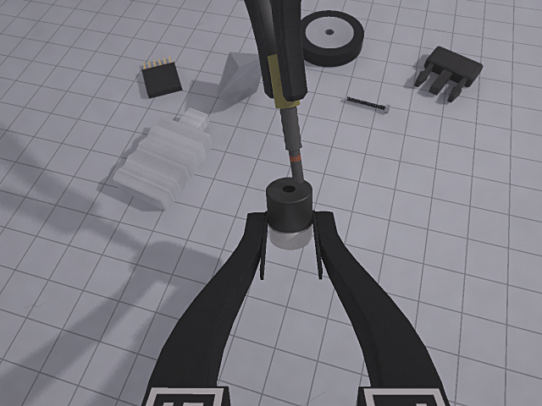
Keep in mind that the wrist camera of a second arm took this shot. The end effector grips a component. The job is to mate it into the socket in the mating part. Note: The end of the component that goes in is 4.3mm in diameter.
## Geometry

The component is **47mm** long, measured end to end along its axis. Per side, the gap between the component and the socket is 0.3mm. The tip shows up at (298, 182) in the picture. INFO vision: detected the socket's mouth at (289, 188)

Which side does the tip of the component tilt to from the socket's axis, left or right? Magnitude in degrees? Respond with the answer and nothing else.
Right, 6°
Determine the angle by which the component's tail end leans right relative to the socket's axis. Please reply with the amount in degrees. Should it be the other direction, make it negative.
-6
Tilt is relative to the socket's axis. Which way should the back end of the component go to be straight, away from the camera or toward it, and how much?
Toward the camera, 12 degrees.
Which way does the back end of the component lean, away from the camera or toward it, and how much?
Away from the camera, 12 degrees.
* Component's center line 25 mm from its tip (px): (289, 117)
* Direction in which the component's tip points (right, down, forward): [0.16, 0.91, 0.38]
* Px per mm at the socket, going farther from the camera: 1.4
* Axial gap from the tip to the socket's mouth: 3.0 mm
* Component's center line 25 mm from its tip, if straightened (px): (297, 121)
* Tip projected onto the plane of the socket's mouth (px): (298, 188)
